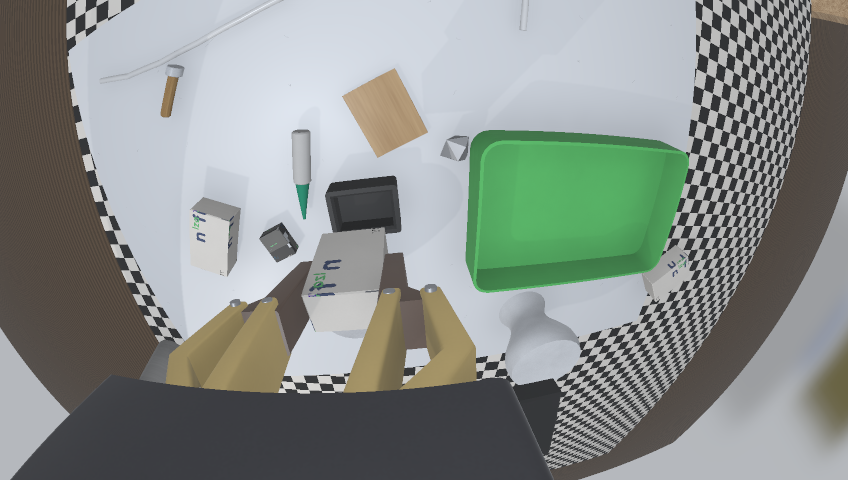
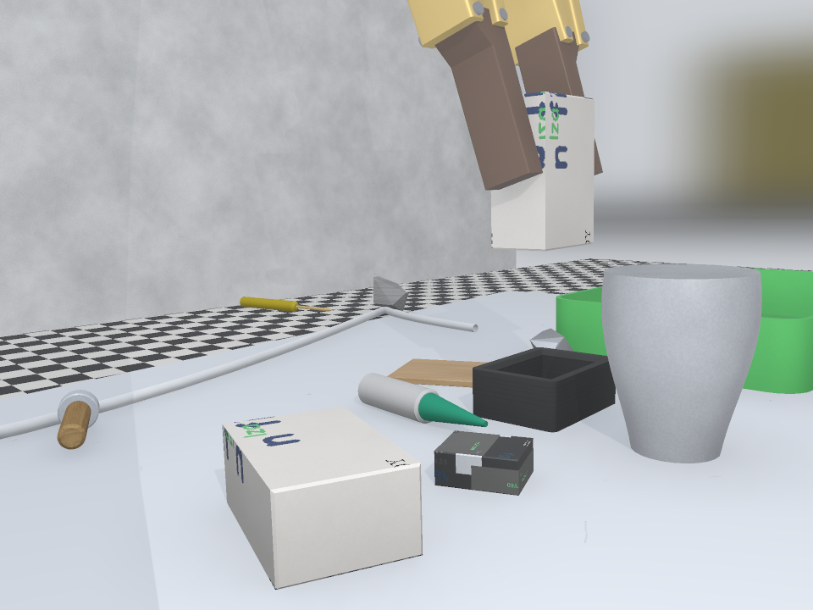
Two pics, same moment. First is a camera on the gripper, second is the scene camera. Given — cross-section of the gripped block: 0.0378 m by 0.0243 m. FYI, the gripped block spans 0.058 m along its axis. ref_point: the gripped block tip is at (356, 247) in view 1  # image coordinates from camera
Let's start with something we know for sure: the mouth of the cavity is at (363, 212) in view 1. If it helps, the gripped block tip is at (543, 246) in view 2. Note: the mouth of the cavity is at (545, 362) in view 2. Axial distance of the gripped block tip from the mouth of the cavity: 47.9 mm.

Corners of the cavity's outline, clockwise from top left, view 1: (332, 198), (389, 192), (393, 226), (339, 232)
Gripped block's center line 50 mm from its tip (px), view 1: (347, 302)
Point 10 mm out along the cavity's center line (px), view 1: (362, 219)
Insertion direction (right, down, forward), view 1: [-0.09, -0.51, 0.85]
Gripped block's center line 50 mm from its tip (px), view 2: (543, 119)
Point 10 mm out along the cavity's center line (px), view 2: (545, 338)
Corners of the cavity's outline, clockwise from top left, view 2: (488, 367), (542, 350), (600, 358), (549, 377)
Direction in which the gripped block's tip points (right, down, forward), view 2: [0.03, 0.99, 0.15]
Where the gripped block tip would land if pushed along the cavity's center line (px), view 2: (543, 363)
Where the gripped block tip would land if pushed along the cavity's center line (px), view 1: (362, 212)

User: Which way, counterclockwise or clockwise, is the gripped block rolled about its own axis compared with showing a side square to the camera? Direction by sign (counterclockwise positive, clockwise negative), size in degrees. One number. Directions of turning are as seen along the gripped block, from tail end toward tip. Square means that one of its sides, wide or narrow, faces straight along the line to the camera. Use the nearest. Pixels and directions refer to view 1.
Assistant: +18

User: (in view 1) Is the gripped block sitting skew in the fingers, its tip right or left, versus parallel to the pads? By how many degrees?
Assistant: 0°

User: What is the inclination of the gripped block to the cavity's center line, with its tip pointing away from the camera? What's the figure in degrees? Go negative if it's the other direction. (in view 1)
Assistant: 0

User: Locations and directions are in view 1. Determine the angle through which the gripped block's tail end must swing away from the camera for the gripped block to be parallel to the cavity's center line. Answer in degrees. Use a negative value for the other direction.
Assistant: 0

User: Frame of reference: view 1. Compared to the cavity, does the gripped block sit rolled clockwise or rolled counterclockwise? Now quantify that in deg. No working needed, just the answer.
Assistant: 0°

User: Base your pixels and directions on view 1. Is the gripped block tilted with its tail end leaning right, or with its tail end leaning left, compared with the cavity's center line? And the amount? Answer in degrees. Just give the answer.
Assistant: 0°
